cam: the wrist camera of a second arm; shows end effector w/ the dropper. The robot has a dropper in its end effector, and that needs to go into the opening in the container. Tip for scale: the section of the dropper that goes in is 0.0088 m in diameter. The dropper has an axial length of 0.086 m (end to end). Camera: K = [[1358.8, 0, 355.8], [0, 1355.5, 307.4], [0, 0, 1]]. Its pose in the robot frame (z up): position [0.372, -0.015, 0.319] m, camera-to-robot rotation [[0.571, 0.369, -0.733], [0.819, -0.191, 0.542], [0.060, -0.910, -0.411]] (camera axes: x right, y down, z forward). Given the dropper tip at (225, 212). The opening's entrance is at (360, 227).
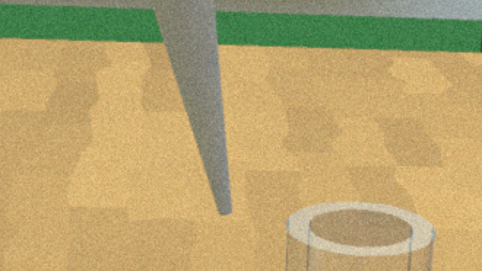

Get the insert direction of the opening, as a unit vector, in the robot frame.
[0.00, 0.00, -1.00]
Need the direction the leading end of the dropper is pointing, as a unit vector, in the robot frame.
[0.10, 0.18, -0.98]
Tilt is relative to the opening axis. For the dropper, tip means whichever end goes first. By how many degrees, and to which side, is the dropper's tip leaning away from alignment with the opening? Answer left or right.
12 degrees, right
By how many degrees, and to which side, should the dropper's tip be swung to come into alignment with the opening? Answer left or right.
12 degrees, left
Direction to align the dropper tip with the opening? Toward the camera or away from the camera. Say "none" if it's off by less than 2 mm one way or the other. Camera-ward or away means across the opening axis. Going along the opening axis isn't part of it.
none
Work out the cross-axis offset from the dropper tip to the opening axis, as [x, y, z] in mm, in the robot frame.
[9.1, 15.1, 0.0]
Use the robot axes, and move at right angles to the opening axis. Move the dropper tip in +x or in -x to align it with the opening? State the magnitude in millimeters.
+x, 9 mm
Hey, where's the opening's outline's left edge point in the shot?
(308, 225)
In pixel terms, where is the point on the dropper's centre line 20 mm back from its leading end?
(195, 62)
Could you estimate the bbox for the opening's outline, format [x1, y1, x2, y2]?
[308, 209, 413, 247]
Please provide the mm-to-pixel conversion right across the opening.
7.7
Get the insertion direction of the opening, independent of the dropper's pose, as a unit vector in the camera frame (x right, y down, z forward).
[-0.06, 0.91, 0.41]
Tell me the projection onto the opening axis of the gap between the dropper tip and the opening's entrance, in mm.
1 mm
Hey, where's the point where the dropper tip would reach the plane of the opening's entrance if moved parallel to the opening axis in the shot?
(225, 223)
